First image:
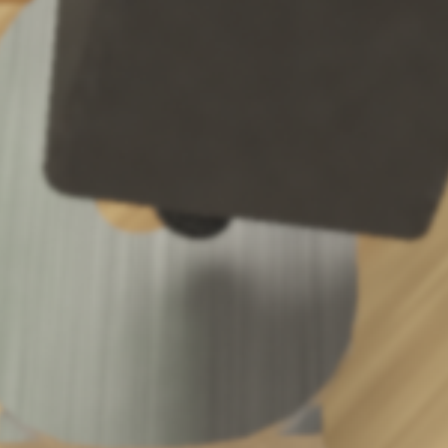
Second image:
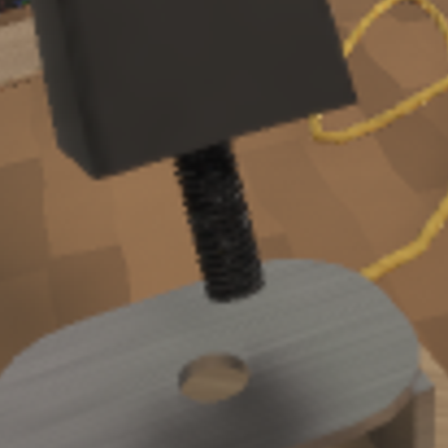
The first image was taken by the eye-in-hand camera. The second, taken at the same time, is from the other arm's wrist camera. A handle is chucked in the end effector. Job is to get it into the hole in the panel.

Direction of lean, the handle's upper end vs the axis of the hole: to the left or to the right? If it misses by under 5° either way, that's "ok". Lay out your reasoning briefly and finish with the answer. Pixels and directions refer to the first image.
Tip at (193, 205)
20 mm back along its center line: (239, 75)
If it were straight, that would be at (171, 74)
The difference has a component of 66.1 px to the right
At about 12.26 px/mm, that's 66.1 / 12.26 = 5.4 mm
Its upper end leans asin(5.4 / 20) = 16° that way, so its tip points to the left
So: right
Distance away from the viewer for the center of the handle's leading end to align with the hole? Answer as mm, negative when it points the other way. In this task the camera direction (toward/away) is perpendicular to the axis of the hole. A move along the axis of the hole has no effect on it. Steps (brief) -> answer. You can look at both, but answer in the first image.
The first image: tip at (193, 205), hole at (142, 192)
The second image: tip at (236, 290), hole at (213, 376)
Let g be the gap along the axis, d the offset away from the first image's camera, and s the offset to the right in the first image
s ≈ 4.4 mm
In the first image it looks -2.1 mm out along the axis: 0.55 g + 0.84 d - 0.02 s = -2.1
In the second image it looks 10.2 mm out along the axis: 0.76 g - 0.27 d + 0.59 s = 10.2
Solving: g = 7.4 mm, d = -7.3 mm
So: 7.3
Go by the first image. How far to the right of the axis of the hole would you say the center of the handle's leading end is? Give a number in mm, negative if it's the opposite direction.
4.4
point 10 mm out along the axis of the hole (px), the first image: (130, 133)
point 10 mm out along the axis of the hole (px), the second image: (202, 313)
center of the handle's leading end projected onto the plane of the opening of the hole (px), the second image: (242, 336)
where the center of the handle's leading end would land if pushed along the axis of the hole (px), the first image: (199, 247)
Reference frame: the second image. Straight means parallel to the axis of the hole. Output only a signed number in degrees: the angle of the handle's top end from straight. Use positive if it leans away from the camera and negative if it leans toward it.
15
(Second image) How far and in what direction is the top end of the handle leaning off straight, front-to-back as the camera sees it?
15° away from the camera
